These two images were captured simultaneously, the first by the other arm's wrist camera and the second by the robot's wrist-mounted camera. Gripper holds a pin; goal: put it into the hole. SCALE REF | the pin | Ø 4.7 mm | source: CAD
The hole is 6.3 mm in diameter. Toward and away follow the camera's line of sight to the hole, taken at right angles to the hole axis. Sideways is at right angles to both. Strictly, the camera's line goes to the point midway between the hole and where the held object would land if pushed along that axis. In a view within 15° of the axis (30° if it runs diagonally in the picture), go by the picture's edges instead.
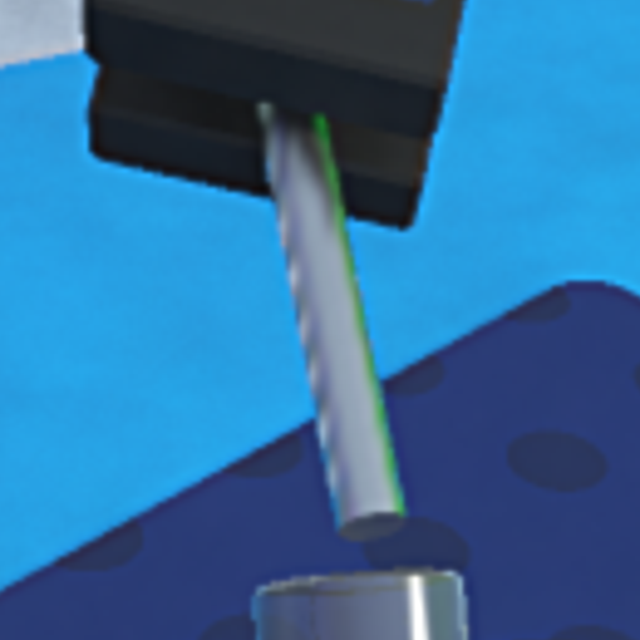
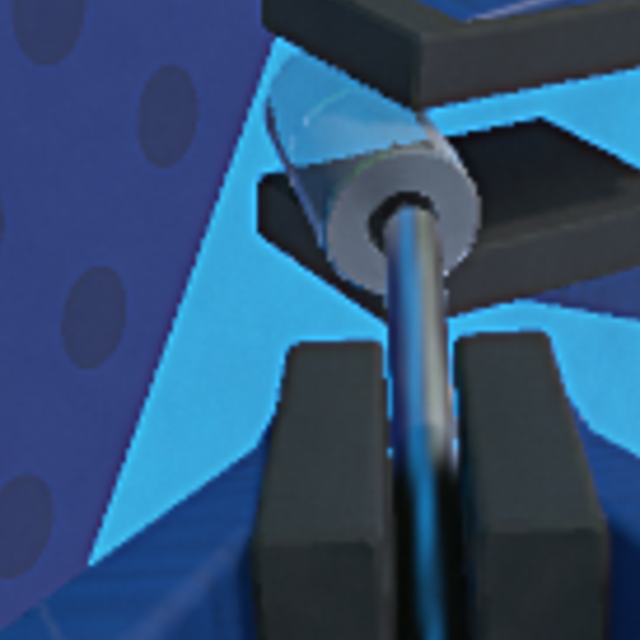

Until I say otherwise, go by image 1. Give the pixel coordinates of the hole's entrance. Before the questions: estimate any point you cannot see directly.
(357, 583)

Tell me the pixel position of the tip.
(372, 526)

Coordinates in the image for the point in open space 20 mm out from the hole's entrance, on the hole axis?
(332, 280)

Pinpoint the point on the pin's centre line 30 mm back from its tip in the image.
(292, 127)

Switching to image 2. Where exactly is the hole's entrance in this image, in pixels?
(402, 225)

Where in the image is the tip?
(412, 231)

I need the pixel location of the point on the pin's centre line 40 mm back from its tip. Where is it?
(430, 569)

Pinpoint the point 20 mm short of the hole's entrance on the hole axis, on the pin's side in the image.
(472, 347)

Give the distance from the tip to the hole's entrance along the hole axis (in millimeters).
3.7 mm

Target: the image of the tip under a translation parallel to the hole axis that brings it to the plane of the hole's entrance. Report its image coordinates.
(400, 211)

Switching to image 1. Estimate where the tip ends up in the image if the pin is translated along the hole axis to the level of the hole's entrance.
(377, 582)

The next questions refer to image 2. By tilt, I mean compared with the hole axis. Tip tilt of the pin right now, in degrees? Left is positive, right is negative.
-15°

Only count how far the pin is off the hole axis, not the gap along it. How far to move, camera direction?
1.3 mm away from the camera.

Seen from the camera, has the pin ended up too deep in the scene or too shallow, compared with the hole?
Too shallow
